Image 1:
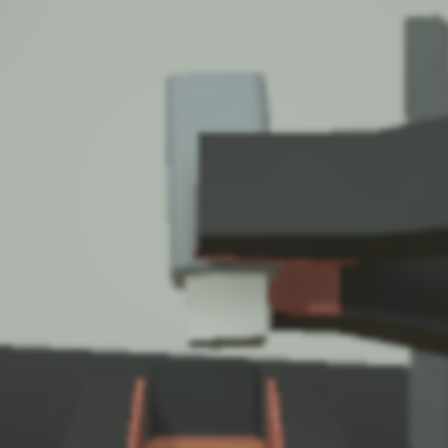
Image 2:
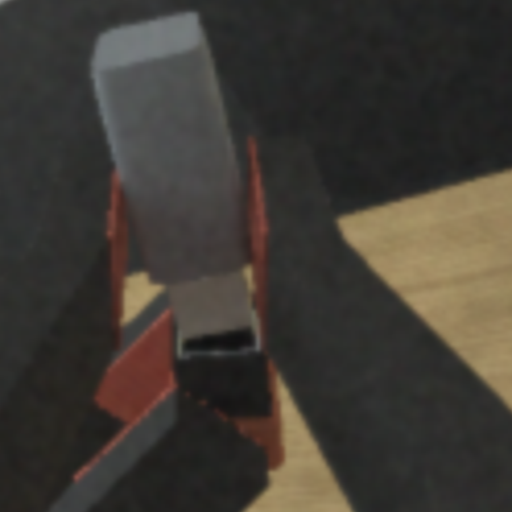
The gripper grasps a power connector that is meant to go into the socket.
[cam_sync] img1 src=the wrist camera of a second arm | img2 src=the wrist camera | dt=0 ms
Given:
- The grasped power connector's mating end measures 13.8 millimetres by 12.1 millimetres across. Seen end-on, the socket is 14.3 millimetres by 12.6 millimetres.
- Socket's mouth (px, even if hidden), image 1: (205, 376)
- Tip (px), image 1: (227, 343)
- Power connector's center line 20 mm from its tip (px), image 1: (221, 235)
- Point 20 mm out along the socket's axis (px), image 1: (205, 269)
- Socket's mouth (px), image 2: (217, 324)
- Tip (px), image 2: (216, 309)
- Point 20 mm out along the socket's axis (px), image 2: (207, 224)
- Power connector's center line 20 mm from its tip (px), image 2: (189, 204)
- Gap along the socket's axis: 6 mm
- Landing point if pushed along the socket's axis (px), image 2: (219, 338)
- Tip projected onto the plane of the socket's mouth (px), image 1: (227, 376)
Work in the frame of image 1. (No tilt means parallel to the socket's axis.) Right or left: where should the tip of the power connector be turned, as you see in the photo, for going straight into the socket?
left
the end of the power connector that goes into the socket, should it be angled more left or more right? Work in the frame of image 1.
left
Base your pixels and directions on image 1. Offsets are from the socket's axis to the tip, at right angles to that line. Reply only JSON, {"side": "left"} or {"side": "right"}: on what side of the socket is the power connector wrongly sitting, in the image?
{"side": "right"}
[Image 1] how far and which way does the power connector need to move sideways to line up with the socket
4 mm left
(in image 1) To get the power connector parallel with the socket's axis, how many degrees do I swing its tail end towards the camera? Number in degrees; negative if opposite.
-7.7
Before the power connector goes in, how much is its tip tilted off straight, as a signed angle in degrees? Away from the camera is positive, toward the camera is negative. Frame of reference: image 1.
+7.7°
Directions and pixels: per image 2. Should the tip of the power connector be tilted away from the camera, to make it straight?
Yes
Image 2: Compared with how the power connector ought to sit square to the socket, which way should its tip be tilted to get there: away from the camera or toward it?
Away from the camera
